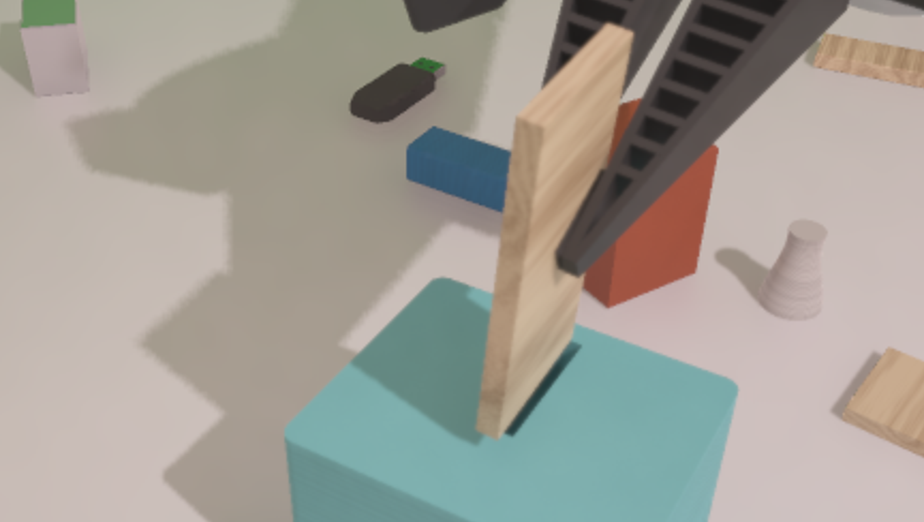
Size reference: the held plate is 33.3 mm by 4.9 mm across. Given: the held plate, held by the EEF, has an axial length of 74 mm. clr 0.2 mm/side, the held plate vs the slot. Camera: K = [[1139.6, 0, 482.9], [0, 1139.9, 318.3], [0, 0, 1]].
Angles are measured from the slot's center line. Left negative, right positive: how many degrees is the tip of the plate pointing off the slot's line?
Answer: -4°
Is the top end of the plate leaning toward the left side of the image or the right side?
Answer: Right side
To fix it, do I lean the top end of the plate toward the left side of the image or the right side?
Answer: Left side
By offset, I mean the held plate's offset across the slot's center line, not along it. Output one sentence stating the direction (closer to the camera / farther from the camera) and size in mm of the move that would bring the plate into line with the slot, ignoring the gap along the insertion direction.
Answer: Move it 7.2 mm farther from the camera.
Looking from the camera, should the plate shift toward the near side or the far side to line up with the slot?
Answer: Far side
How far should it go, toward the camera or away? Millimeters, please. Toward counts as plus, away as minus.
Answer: -7.2 mm
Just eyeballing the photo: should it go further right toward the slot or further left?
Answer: It should go further right.
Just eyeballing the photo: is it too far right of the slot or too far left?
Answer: It's too far left.
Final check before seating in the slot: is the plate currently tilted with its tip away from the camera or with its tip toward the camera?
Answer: It is tilted with its tip 6° away from the camera.
